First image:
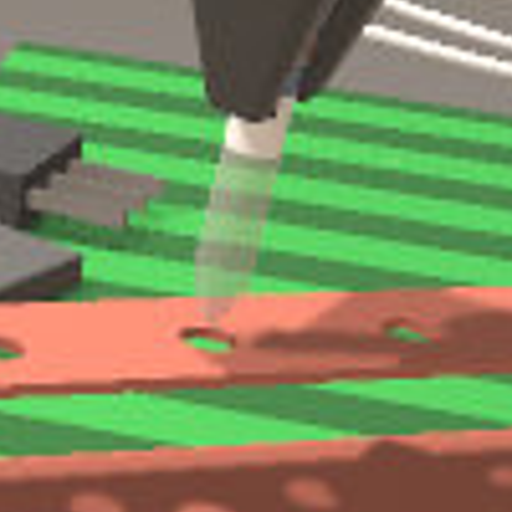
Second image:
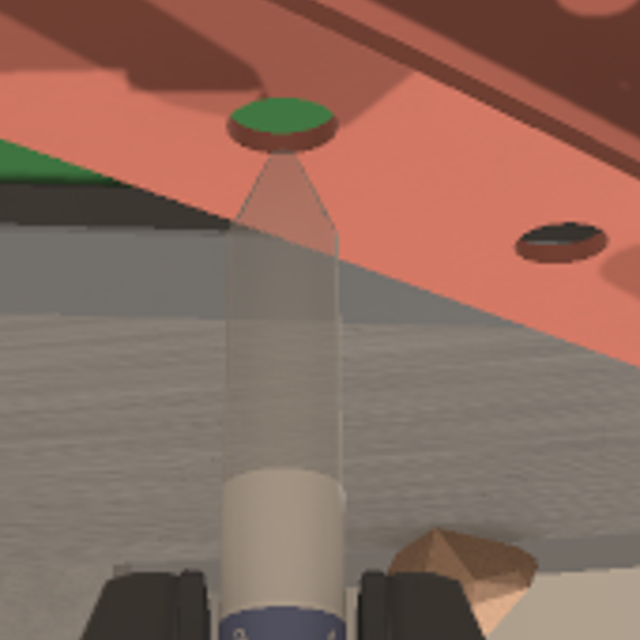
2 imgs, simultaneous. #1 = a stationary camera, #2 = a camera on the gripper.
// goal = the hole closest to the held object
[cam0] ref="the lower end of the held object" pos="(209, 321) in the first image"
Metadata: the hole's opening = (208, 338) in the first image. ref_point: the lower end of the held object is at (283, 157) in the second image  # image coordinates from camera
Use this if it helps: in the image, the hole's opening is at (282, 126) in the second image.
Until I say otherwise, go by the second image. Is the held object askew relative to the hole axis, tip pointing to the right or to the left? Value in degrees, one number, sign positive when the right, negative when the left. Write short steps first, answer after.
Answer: Tip at (283, 157)
30 mm back along its center line: (282, 490)
If it were straight, that would be at (285, 505)
The difference has a component of 3.2 px to the left
At about 13.41 px/mm, that's 3.2 / 13.41 = 0.2 mm
Its back end leans asin(0.2 / 30) = 0° that way
Answer: 0
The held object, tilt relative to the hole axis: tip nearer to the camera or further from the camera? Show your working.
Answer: If it were straight, the held object would be seen about 61° from end-on
It's seen about 54° from end-on
Its back end leans 61 - 54 = 7° nearer to the camera, so its tip points further from the camera
Answer: further
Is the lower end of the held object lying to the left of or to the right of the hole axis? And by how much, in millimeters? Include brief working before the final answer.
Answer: Tip at (283, 157), hole at (282, 126)
Gap along the axis ≈ 2.8 mm
Pushed straight in, it lands at (282, 127)
Its miss has a component of 0.5 px to the right
Scale that way ≈ 11.86 px/mm
Offset = 0.5 / 11.86 = 0.0 mm
Answer: 0.0 mm
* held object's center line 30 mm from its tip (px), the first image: (252, 148)
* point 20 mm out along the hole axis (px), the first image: (223, 219)
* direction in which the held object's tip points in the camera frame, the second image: [0.00, -0.86, 0.50]
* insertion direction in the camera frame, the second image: [-0.01, -0.92, 0.40]
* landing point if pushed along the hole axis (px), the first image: (207, 338)
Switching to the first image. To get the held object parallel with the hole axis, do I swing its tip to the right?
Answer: yes
